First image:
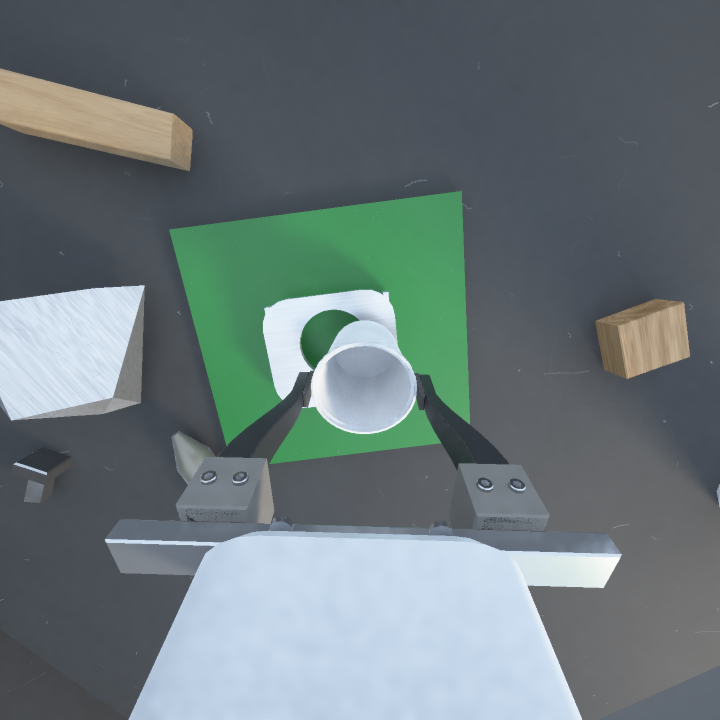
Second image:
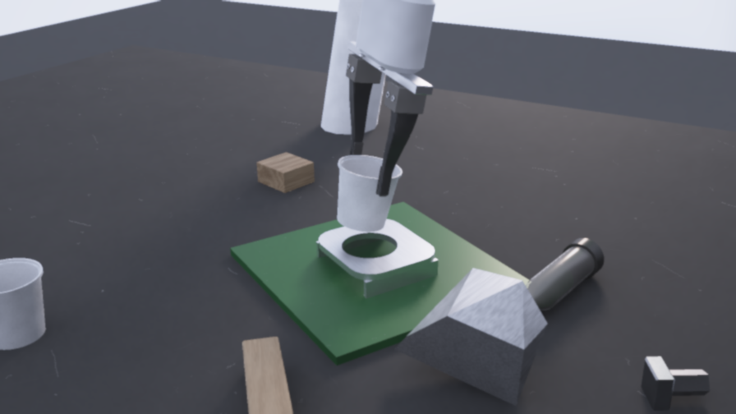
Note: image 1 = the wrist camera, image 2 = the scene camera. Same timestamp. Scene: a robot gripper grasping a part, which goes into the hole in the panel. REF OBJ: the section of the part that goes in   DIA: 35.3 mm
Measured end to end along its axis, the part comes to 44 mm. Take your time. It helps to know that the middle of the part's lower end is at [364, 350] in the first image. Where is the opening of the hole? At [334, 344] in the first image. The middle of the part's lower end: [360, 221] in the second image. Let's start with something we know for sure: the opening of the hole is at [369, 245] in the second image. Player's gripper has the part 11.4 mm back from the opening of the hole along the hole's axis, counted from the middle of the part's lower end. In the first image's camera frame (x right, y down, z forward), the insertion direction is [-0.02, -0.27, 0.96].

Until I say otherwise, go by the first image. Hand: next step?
Tilt the part's back end 2° to the right and 10° toward the top of the picture, pivoting on its leading end. Shift the part 17.3 mm to the left. Then guide it straight in.
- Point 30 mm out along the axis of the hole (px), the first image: [331, 358]
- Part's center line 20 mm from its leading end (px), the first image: [364, 366]
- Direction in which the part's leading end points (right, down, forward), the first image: [0.02, -0.44, 0.90]
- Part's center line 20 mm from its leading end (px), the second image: [365, 196]
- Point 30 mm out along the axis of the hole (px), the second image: [368, 207]
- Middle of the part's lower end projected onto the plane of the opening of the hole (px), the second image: [361, 235]
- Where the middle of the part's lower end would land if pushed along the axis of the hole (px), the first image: [364, 345]
